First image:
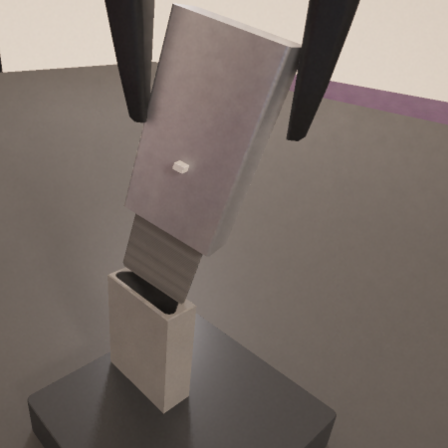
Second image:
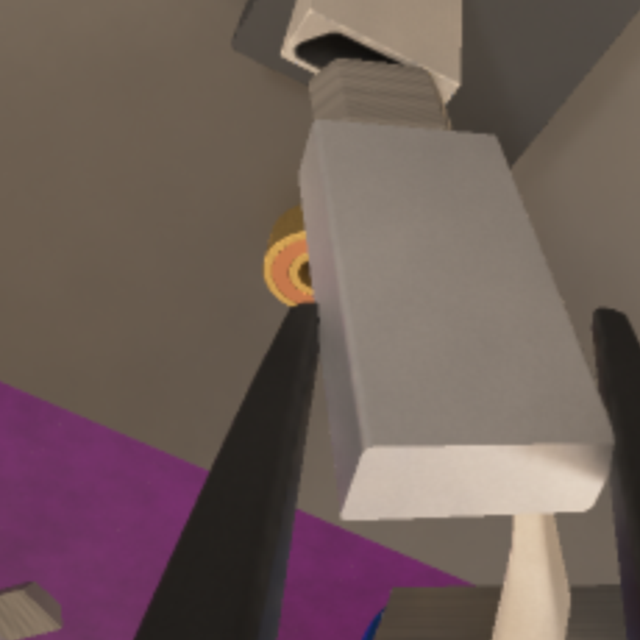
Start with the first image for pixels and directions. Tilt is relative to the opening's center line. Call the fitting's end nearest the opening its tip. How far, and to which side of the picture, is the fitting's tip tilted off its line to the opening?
13° to the left

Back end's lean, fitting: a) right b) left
a

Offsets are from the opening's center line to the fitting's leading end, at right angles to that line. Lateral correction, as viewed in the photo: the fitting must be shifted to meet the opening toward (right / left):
Left

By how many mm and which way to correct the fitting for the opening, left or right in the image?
2 mm left

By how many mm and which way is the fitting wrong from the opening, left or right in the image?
2 mm right

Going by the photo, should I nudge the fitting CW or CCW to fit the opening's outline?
Nudge it 15° CW.

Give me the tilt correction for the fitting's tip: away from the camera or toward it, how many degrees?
Toward the camera, 5°

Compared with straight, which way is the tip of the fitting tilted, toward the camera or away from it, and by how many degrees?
Away from the camera, 5°
